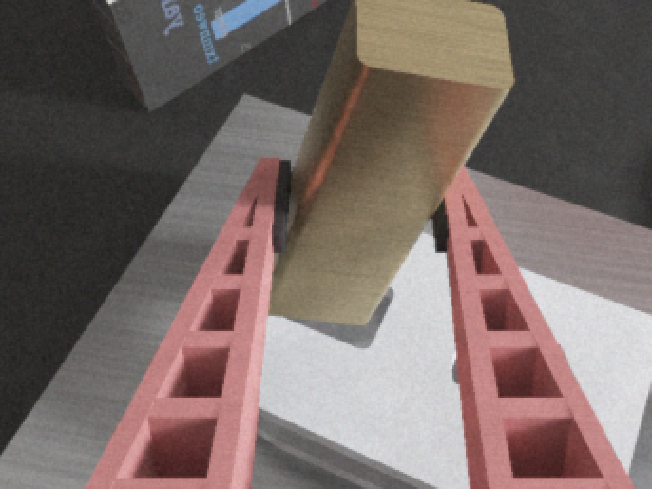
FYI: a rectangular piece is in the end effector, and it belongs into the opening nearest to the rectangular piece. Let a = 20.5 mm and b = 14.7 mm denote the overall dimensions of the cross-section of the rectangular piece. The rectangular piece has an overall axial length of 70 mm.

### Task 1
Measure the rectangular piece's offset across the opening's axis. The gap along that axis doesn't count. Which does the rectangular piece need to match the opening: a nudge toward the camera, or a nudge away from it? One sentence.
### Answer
It needs a nudge away from the camera.
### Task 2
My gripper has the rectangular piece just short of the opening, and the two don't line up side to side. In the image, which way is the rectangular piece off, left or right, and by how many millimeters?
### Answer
Left, 3.5 mm
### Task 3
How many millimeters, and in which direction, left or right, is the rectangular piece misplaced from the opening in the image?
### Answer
3.5 mm, left
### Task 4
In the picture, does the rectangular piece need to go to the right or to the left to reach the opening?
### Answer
It needs to go to the right.
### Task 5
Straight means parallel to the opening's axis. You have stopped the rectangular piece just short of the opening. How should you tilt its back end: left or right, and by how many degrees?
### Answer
Left, 17°
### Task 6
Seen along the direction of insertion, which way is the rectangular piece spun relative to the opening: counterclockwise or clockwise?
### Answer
It's spun counterclockwise.
